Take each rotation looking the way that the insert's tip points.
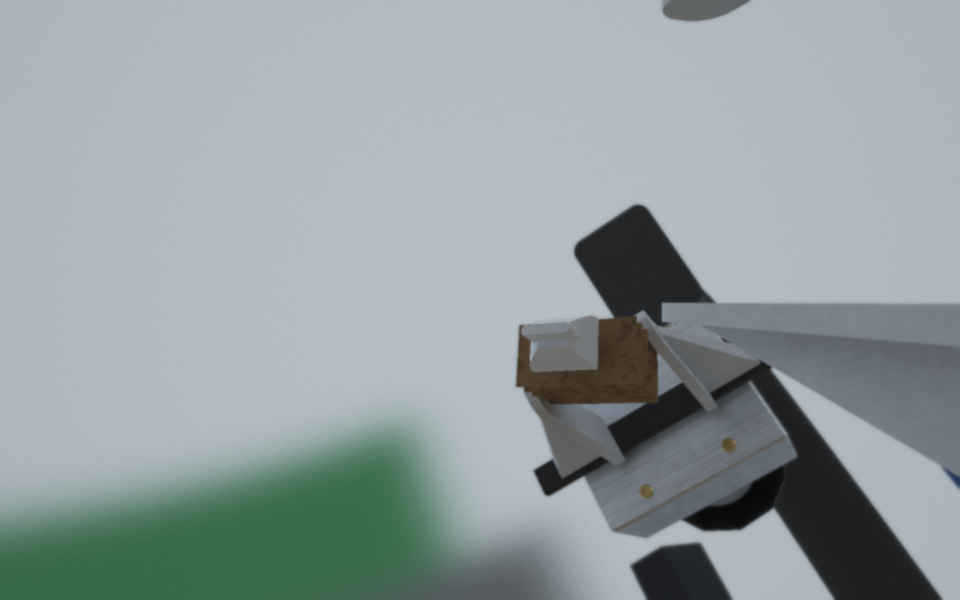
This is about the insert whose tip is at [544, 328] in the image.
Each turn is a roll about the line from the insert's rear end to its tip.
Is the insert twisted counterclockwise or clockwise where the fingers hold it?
Counterclockwise

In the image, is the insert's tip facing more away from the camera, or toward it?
Toward

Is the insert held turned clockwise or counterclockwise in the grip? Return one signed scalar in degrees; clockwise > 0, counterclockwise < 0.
-30
